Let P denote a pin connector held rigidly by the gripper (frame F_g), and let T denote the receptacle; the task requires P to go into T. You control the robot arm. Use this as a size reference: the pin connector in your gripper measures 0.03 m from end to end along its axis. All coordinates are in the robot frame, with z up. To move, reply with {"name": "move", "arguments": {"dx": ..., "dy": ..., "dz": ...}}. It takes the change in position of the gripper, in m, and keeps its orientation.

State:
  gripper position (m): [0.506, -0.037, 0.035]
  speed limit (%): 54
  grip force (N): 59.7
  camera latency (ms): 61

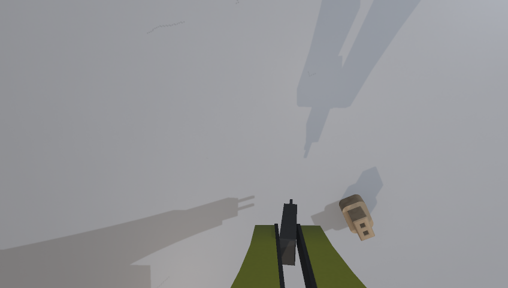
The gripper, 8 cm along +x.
{"name": "move", "arguments": {"dx": 0.080, "dy": 0.000, "dz": 0.000}}
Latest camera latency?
61 ms
